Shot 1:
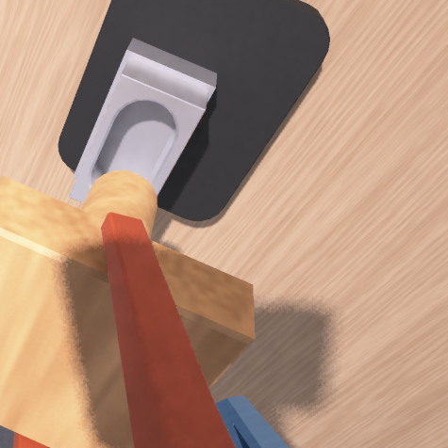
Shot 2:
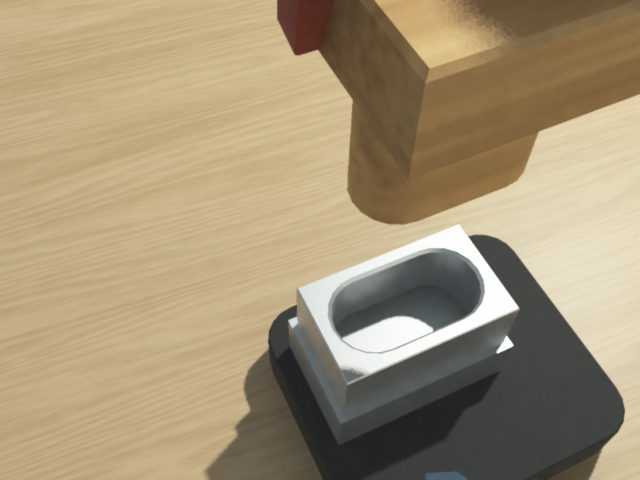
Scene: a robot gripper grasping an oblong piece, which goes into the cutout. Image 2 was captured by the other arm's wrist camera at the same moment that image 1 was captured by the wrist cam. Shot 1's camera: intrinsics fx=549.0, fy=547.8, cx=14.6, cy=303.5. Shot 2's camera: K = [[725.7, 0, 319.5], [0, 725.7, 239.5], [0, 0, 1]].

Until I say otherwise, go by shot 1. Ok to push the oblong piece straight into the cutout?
Yes. It's lined up and straight, so guide it straight in.
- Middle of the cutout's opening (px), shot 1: [130, 157]
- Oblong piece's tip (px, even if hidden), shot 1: [108, 228]
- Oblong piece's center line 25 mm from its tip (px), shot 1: [92, 276]
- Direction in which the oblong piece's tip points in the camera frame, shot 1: [0.29, -0.61, 0.73]
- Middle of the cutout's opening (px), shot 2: [407, 297]
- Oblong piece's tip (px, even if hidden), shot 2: [437, 173]
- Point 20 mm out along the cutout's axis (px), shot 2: [416, 256]
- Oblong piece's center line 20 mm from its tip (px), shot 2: [452, 104]
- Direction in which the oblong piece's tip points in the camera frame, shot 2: [-0.01, 0.57, 0.82]
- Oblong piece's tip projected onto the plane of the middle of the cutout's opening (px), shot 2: [409, 298]
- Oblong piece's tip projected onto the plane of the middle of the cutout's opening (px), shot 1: [132, 156]
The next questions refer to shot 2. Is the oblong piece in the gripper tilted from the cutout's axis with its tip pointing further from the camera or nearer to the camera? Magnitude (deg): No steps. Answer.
0°
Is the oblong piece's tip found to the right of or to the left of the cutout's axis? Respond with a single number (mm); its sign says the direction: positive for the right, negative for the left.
0.6
